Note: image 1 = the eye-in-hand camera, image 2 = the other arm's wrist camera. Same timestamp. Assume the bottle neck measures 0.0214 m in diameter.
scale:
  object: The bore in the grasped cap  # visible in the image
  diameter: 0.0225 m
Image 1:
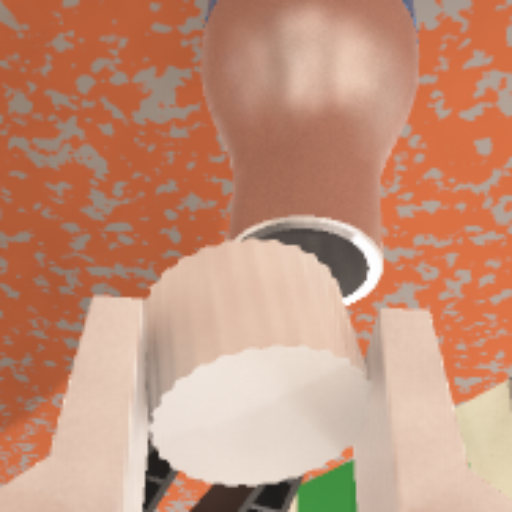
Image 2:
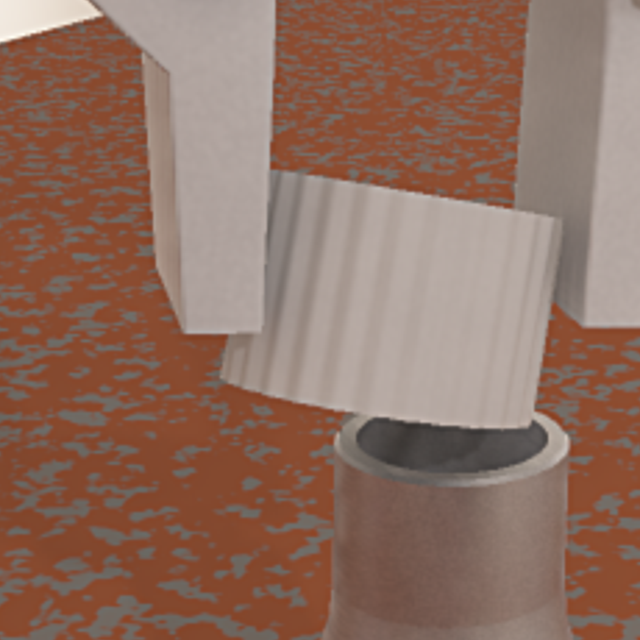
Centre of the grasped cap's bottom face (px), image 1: [241, 316]
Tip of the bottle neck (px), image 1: [304, 269]
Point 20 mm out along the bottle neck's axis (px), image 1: [299, 401]
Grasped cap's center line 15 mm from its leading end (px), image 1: [259, 402]
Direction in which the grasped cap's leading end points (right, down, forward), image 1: [-0.17, -0.52, 0.84]
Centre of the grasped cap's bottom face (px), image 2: [377, 399]
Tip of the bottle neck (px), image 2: [452, 436]
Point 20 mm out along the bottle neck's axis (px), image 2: [457, 225]
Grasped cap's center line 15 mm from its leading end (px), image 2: [407, 230]
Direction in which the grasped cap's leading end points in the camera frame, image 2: [-0.17, 0.98, -0.05]
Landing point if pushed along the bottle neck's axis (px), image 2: [376, 460]
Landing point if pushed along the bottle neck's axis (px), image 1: [244, 282]

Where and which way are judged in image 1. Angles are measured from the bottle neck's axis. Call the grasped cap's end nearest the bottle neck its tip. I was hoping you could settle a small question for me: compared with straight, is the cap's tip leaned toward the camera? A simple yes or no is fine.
No

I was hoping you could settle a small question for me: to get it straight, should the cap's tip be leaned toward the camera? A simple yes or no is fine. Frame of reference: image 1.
Yes

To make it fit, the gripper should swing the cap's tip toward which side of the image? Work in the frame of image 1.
Right

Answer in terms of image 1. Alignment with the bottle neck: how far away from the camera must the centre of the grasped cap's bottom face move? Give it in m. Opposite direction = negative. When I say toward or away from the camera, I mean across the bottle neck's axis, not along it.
-0.004

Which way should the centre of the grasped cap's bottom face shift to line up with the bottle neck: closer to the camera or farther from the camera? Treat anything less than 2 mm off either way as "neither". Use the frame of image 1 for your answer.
Closer

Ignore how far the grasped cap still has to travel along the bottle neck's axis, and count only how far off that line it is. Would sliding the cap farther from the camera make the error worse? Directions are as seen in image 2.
No
